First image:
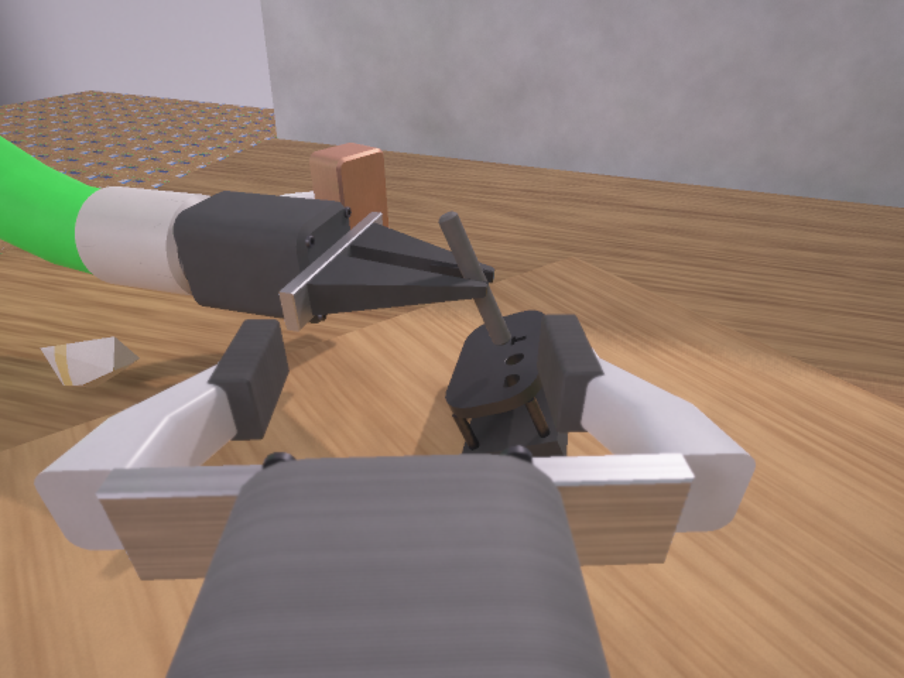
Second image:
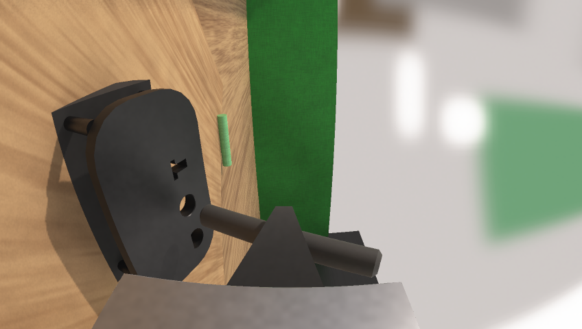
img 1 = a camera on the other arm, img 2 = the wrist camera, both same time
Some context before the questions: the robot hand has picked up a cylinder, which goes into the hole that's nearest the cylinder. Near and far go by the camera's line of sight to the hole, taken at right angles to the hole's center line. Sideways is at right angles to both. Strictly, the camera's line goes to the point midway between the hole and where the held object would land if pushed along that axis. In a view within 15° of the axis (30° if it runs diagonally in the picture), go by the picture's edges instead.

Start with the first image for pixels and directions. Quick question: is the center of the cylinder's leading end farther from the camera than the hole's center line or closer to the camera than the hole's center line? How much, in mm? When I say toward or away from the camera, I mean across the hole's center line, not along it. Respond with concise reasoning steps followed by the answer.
The first image: leading end at (503, 341), hole at (514, 358)
The second image: leading end at (204, 214), hole at (188, 205)
Let g be the gap along the axis, d the offset away from the first image's camera, and s the offset to the right in the first image
s ≈ -1.4 mm
In the first image it looks 8.7 mm out along the axis: 0.87 g + 0.49 d = 8.7
In the second image it looks 6.6 mm out along the axis: 0.77 g - 0.58 d + 0.28 s = 6.6
Solving: g = 9.6 mm, d = 0.7 mm
Answer: 0.7 mm farther
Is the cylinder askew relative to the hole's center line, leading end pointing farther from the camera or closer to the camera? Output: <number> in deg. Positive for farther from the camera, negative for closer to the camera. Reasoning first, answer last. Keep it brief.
If it were straight, the cylinder would be seen about 63° from end-on
It's seen about 63° from end-on
Its tail end leans 63 - 63 = 0°
Answer: 0
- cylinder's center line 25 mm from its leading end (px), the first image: (481, 293)
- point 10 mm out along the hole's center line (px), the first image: (506, 340)
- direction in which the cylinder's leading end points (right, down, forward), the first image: [0.40, 0.81, 0.42]
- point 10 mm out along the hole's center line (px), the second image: (208, 212)
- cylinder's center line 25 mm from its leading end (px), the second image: (266, 234)
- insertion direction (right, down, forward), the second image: [-0.91, -0.16, 0.38]
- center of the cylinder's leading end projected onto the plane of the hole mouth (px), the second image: (185, 207)
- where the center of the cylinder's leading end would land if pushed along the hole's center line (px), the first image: (511, 359)
